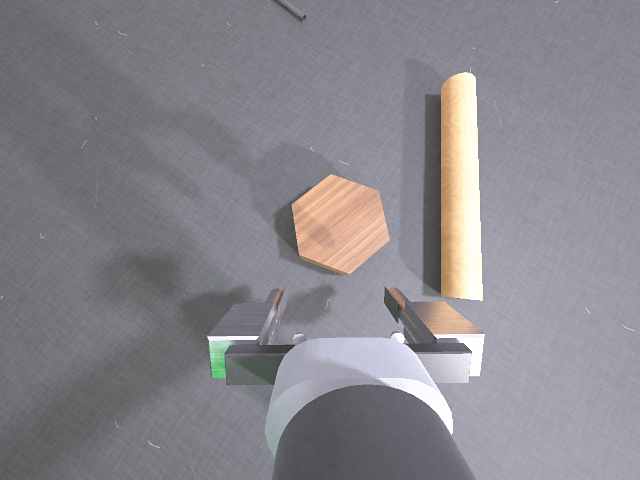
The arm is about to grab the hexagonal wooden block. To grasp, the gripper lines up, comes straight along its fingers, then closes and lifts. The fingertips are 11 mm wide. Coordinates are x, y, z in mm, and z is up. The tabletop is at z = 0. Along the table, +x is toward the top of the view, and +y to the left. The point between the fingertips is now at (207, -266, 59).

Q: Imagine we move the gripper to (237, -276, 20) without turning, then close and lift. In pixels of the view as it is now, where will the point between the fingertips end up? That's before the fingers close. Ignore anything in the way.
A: (343, 256)

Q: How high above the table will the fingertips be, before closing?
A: 20 mm

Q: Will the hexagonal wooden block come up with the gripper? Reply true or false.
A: false

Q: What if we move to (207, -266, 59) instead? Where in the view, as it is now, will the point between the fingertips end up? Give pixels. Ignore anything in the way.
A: (335, 296)

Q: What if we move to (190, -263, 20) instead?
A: (328, 314)
